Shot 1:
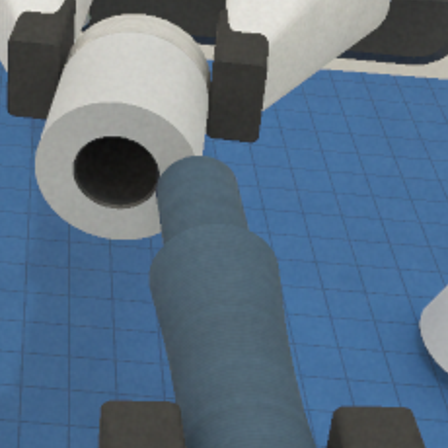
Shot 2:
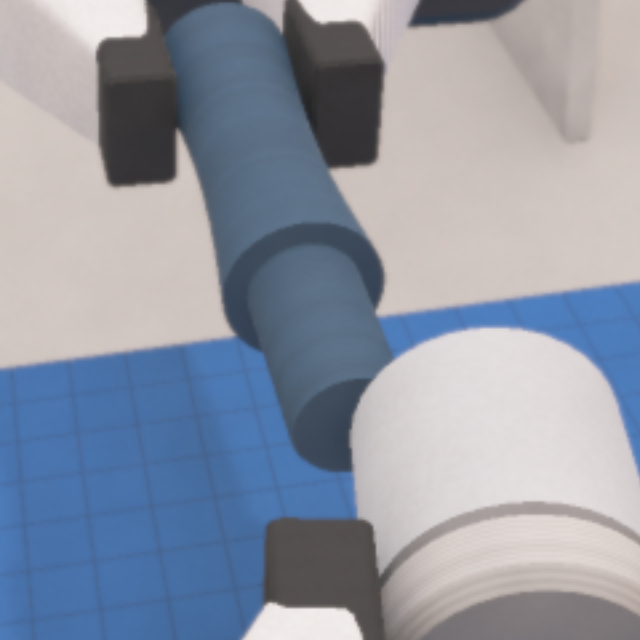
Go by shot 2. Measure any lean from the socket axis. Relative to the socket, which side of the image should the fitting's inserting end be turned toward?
Left

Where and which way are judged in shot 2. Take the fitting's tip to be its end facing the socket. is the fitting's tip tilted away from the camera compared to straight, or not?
yes

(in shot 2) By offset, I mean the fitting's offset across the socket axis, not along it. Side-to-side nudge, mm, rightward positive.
11.4 mm
